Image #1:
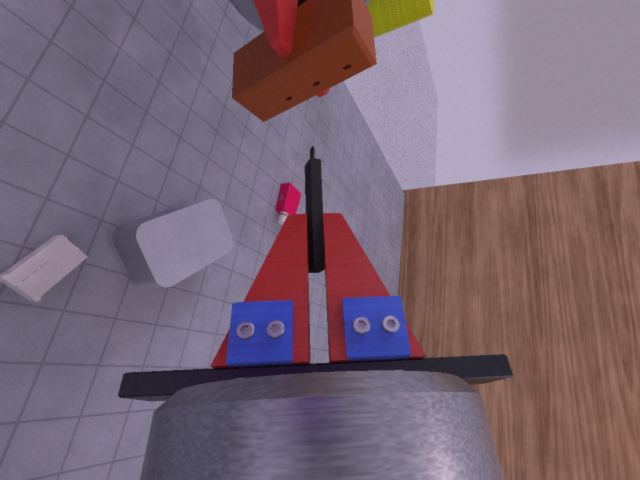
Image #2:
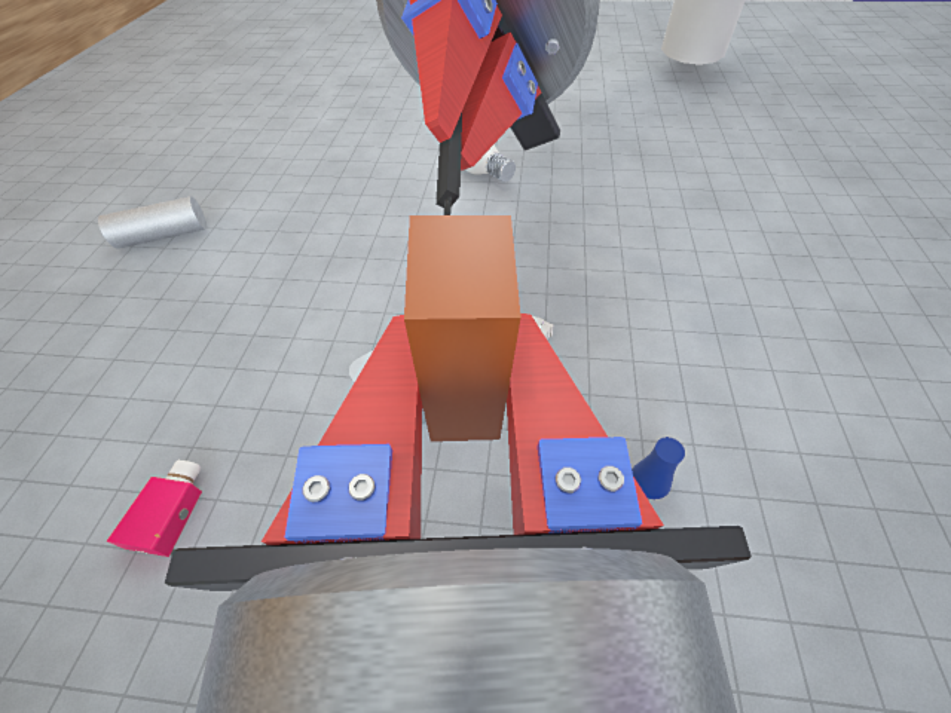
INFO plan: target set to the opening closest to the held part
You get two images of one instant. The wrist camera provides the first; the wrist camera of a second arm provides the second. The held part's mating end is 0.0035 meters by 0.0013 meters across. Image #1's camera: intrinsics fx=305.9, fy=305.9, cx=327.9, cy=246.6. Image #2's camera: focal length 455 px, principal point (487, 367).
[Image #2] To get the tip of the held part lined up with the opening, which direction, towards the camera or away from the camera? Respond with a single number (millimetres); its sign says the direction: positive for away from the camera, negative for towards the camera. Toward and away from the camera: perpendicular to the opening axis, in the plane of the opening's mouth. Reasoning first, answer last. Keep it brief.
Image #2: tip at (446, 217), opening at (448, 289)
Image #1: tip at (312, 148), opening at (316, 84)
Let g be the gap along the axis, d the offset away from image #2's camera, and s the offset to the right in image #2
s ≈ -0.4 mm
In image #2 it looks 20.5 mm out along the axis: 0.78 g - 0.63 d = 20.5
In image #1 it looks 22.9 mm out along the axis: 0.73 g + 0.39 d - 0.56 s = 22.9
Solving: g = 29.2 mm, d = 3.6 mm
Answer: -3.6
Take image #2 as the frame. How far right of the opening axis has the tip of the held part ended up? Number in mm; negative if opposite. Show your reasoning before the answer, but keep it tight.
Tip at (446, 217), opening at (448, 289)
Gap along the axis ≈ 29.2 mm
Pushed straight in, it lands at (447, 297)
Its miss has a component of 1.5 px left
Scale that way ≈ 3.95 px/mm
Offset = 1.5 / 3.95 = 0.4 mm
Answer: -0.4
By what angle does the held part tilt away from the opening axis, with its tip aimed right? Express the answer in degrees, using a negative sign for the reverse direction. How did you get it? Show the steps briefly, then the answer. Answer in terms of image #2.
Tip at (446, 217)
30 mm back along its center line: (450, 149)
If it were straight, that would be at (446, 150)
The difference has a component of 3.1 px right
At about 3.13 px/mm, that's 3.1 / 3.13 = 1.0 mm
Its tail end leans asin(1.0 / 30) = 2° that way, so its tip points left
Answer: -2
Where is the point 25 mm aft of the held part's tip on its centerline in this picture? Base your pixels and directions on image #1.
(313, 204)
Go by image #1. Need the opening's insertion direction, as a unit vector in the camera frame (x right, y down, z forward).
[-0.05, -0.96, 0.26]
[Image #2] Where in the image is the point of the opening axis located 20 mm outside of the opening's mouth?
(448, 231)
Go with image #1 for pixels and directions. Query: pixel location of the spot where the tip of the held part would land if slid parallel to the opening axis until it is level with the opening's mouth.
(309, 88)
